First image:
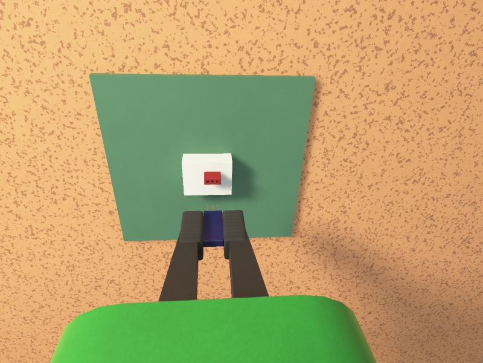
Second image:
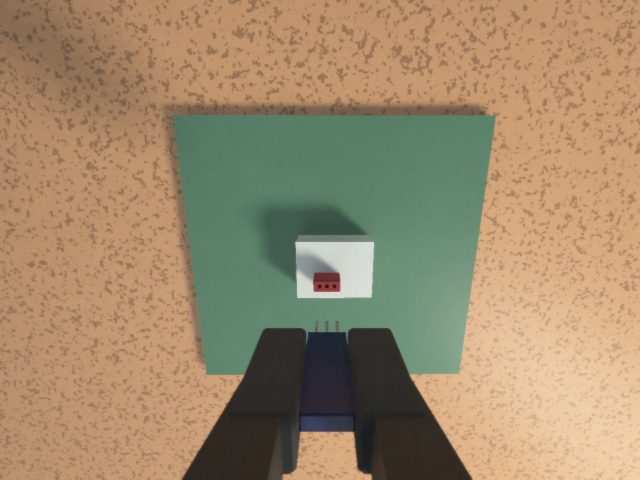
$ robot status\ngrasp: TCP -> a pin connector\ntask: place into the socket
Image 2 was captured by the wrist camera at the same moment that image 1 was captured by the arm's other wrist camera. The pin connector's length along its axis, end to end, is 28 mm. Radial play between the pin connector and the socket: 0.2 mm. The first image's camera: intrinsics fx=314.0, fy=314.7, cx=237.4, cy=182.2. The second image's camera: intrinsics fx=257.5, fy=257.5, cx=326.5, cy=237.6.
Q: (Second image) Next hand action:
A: It's lined up and straight, so push it straight in.
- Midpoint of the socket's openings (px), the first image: [212, 181]
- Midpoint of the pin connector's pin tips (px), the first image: [212, 205]
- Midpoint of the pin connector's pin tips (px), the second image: [327, 322]
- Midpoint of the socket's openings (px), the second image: [326, 286]
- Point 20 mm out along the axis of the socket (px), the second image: [327, 318]
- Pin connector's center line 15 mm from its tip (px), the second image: [327, 364]
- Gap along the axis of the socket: 22.2 mm
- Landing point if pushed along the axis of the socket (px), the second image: [326, 286]
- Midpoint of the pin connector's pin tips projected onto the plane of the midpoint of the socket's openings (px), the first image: [212, 181]
